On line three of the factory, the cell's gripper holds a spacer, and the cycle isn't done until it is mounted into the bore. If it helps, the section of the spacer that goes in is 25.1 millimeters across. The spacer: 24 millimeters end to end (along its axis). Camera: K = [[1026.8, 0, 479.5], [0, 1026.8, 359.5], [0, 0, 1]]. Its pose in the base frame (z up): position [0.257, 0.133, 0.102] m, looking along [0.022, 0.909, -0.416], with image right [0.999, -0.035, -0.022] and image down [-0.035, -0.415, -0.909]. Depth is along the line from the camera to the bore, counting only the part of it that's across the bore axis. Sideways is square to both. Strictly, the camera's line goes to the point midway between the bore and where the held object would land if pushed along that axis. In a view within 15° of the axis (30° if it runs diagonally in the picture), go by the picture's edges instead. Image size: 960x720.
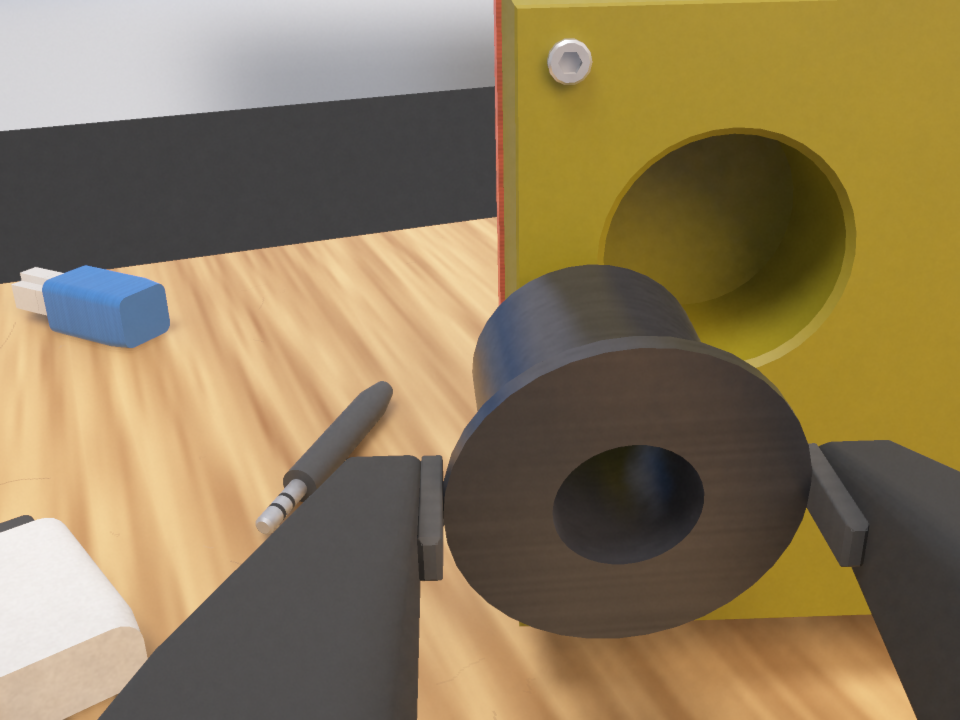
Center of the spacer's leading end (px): (584, 365)
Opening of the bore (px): (726, 257)
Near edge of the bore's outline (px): (679, 150)
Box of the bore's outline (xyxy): [605, 136, 848, 367]
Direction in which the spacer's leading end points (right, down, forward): [-0.08, -0.52, 0.85]
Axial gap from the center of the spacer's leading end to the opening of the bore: 3.7 mm
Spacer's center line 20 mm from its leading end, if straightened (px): (609, 455)
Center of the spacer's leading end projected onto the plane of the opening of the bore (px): (580, 352)
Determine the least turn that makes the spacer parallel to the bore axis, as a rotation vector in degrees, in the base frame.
[-7, 0, -3]
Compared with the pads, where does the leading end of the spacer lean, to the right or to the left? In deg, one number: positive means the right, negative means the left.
-3
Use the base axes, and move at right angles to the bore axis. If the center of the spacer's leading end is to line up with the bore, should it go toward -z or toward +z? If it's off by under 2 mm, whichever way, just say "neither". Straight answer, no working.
+z
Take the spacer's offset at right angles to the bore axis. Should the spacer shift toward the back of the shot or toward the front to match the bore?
Toward the front
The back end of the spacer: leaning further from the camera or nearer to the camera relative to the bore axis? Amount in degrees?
Further, 8°
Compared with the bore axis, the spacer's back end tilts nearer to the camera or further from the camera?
Further
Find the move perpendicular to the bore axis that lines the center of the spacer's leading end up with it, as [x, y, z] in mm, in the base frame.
[16.0, -0.2, 10.9]
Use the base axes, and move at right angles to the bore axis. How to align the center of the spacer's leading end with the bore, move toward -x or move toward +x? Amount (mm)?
+x, 16.0 mm
